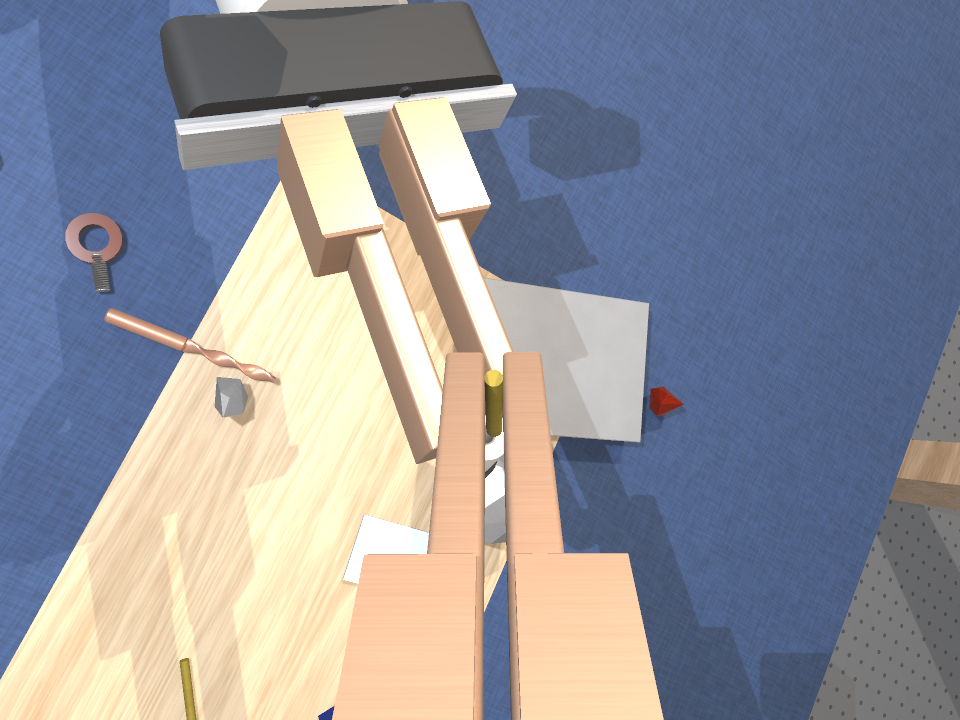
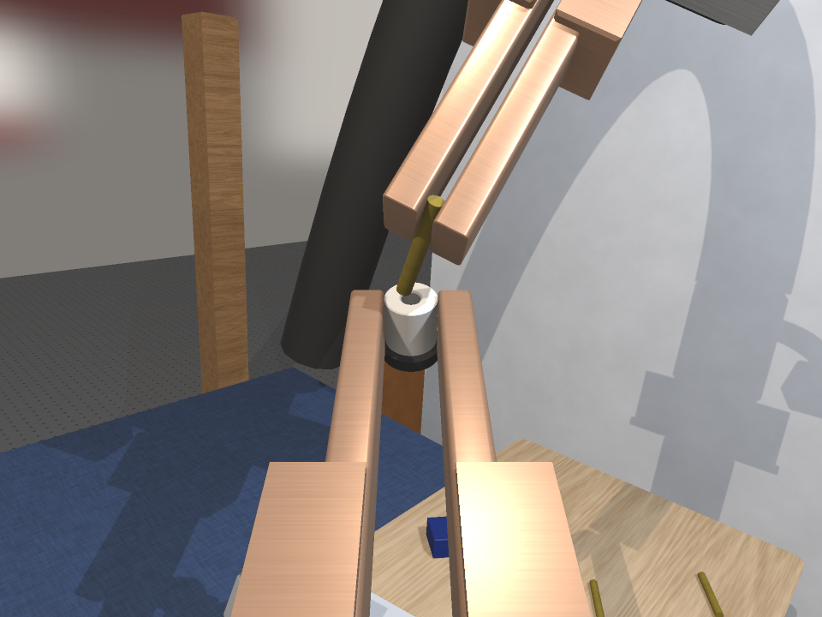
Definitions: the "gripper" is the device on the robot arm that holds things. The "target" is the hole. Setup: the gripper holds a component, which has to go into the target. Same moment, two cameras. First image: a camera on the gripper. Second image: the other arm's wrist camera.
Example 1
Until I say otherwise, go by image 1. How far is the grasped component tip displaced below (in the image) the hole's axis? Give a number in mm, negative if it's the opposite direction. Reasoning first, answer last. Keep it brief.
Leading end at [494, 429], hole at [485, 433]
Gap along the axis ≈ 2.8 mm
Pushed straight in, it lands at [491, 432]
Its miss has a component of 1.7 px up in the image
Scale that way ≈ 2.95 px/mm
Offset = 1.7 / 2.95 = 0.6 mm
=> -0.6
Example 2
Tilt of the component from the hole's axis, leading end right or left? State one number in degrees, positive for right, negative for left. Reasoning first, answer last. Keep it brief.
Leading end at [494, 429]
30 mm back along its center line: [493, 389]
If it were straight, that would be at [524, 393]
The difference has a component of 29.8 px left
At about 3.42 px/mm, that's 29.8 / 3.42 = 8.7 mm
Its back end leans asin(8.7 / 30) = 17° that way, so its leading end points right
=> 17
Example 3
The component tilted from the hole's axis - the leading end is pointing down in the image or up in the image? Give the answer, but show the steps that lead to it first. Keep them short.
Leading end at [494, 429]
30 mm back along its center line: [493, 389]
If it were straight, that would be at [524, 393]
The difference has a component of 3.2 px up in the image
At about 3.29 px/mm, that's 3.2 / 3.29 = 1.0 mm
Its back end leans asin(1.0 / 30) = 2° that way, so its leading end points down in the image
=> Down
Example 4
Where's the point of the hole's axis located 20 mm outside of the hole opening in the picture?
[503, 411]
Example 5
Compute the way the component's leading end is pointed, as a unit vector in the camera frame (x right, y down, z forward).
[0.02, 0.46, 0.89]
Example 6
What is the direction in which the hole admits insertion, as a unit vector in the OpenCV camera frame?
[-0.27, 0.42, 0.87]
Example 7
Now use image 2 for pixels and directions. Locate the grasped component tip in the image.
[403, 290]
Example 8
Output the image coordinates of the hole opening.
[411, 297]
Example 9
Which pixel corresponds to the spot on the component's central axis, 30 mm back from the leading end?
[429, 219]
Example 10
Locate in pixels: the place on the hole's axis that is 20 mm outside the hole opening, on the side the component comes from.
[411, 245]
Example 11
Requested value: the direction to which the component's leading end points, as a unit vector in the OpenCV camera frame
[-0.25, 0.65, 0.72]
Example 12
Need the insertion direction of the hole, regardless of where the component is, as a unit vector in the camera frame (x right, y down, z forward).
[0.00, 0.78, 0.63]
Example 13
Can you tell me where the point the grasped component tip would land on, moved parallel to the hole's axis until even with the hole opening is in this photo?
[403, 296]
